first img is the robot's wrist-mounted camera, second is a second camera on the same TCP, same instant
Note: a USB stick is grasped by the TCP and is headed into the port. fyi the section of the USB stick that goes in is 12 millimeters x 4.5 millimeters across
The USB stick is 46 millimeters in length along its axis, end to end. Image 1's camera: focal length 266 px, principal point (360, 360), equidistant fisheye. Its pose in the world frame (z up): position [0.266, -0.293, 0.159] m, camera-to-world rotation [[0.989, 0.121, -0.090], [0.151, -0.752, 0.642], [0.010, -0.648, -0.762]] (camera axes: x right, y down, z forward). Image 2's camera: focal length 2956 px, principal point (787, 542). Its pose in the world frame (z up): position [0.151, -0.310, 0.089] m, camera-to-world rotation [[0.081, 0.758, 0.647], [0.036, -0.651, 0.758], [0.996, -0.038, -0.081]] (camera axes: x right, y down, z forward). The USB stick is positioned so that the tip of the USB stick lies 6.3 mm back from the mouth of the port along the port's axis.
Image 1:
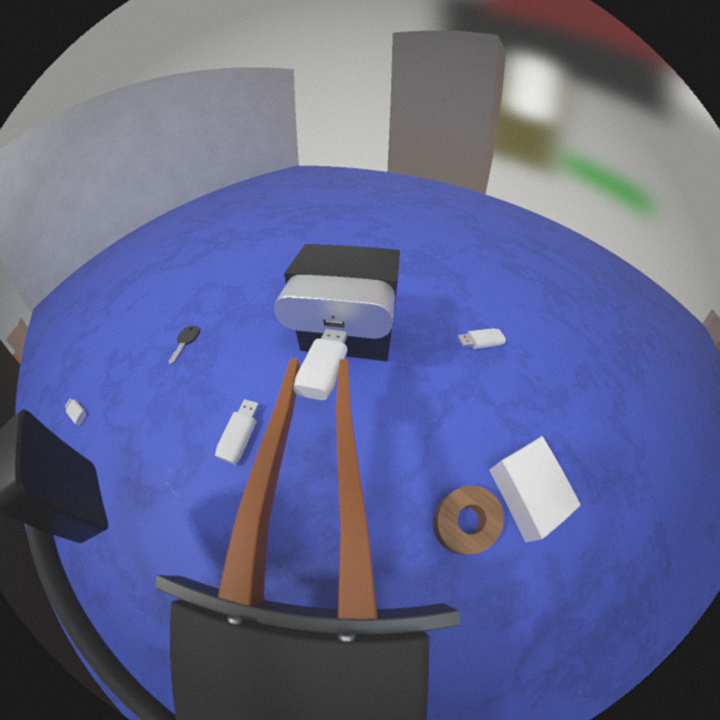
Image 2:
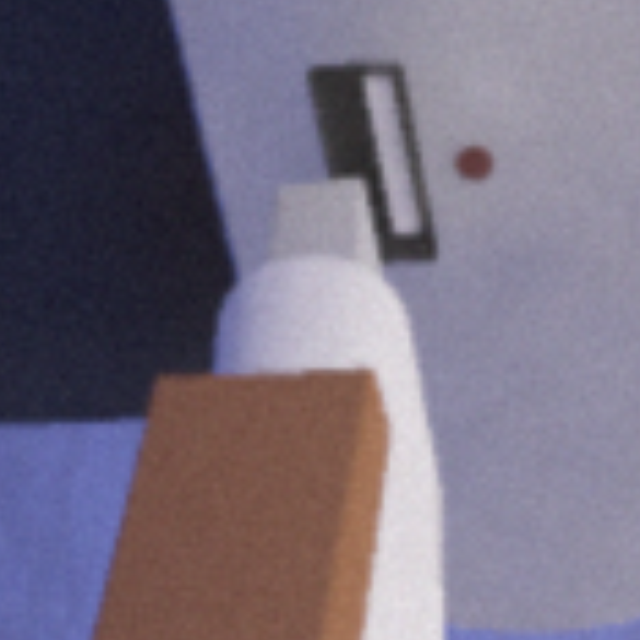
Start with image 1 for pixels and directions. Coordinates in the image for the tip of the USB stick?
(336, 333)
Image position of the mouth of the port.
(333, 323)
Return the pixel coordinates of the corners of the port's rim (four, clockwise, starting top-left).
(322, 319), (344, 321), (344, 328), (323, 325)
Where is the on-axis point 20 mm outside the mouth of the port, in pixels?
(325, 348)
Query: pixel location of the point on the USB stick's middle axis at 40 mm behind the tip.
(314, 383)
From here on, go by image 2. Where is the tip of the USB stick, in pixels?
(338, 279)
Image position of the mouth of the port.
(374, 166)
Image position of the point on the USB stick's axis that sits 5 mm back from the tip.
(336, 332)
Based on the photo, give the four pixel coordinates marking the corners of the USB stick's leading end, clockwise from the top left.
(272, 185), (362, 174), (401, 369), (315, 379)
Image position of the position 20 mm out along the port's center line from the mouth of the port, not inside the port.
(313, 398)
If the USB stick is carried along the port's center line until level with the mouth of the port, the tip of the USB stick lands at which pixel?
(356, 211)
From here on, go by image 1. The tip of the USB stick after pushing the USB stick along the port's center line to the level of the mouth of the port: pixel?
(338, 326)
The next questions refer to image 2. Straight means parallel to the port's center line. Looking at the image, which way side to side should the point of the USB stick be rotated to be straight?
Right
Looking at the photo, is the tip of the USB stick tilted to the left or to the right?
To the left.
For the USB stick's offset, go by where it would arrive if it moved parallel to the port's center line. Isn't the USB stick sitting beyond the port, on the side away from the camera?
Yes
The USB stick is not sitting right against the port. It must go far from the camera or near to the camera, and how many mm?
Near to the camera, by 3.1 mm.
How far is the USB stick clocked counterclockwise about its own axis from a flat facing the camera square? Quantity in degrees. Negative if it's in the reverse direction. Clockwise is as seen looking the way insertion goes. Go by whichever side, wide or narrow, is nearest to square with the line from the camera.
+12
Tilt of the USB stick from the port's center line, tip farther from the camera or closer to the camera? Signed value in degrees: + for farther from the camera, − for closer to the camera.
+5
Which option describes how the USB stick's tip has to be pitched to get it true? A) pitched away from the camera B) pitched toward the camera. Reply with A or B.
B
